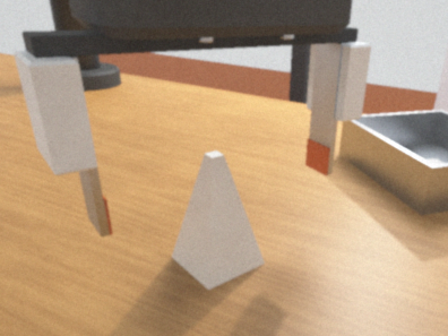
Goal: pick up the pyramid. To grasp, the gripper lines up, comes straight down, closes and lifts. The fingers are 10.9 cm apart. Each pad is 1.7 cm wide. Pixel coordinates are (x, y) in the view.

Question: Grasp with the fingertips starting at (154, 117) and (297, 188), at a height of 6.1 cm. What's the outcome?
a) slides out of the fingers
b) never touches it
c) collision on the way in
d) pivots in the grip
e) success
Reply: b
